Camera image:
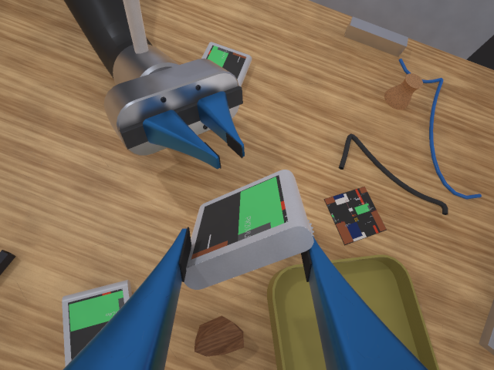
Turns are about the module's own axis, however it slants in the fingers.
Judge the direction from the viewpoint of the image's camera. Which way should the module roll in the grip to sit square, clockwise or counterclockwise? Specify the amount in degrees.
26.4 degrees clockwise
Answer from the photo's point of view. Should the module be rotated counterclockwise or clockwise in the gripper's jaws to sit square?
Clockwise
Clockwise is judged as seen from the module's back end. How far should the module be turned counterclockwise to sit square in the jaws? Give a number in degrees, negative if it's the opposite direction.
-26.4
